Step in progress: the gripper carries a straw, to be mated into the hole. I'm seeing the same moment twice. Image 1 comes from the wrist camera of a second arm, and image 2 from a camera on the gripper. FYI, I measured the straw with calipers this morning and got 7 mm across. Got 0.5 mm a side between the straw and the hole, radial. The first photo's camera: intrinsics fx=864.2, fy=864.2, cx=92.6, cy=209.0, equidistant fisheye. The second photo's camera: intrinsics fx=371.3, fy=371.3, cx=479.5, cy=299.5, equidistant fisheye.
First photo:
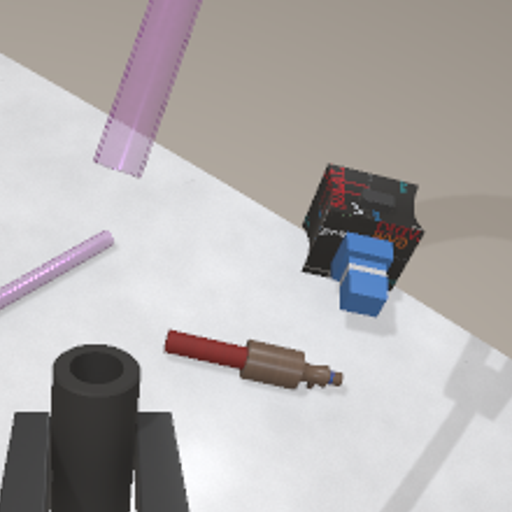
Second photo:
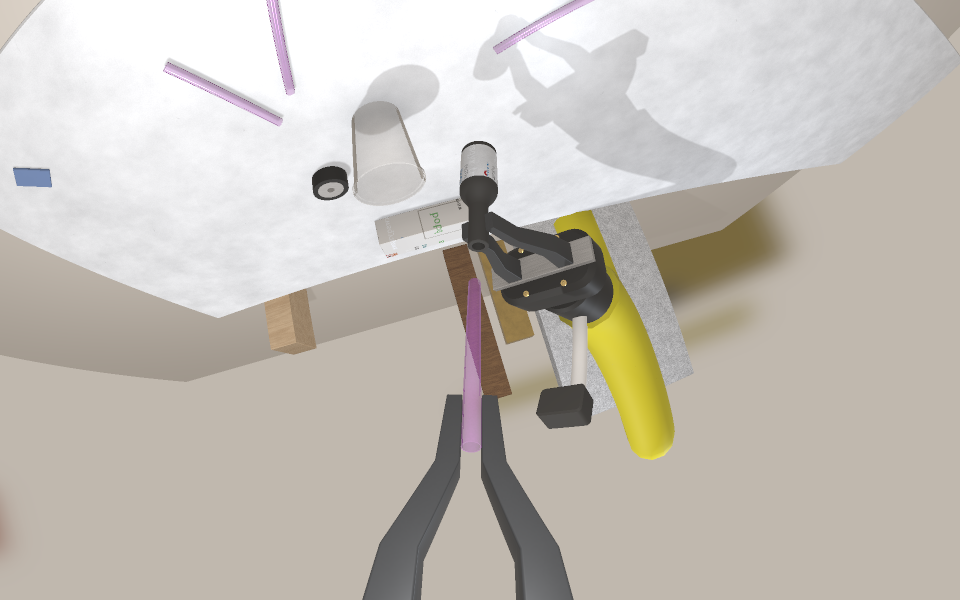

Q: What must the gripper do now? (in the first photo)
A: Swing the straw's back end 17° left and 26° closer to the camera, pivoting on its tip. Shift the straw 1.6 mm left and 5.8 mm closer to the camera. Then guide it straight in.
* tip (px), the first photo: (116, 169)
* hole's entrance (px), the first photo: (96, 367)
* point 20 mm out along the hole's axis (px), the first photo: (101, 247)
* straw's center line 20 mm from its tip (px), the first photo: (164, 34)
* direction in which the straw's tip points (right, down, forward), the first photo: [-0.33, 0.94, 0.01]
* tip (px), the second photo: (474, 283)
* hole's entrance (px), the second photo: (478, 246)
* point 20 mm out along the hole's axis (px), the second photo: (478, 274)
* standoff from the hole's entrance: 29.1 mm
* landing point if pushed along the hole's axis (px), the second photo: (475, 241)
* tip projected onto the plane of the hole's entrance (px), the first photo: (108, 345)
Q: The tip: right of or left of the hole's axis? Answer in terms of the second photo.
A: left
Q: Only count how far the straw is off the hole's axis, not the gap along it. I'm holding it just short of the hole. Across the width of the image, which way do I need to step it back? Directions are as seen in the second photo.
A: To the right.
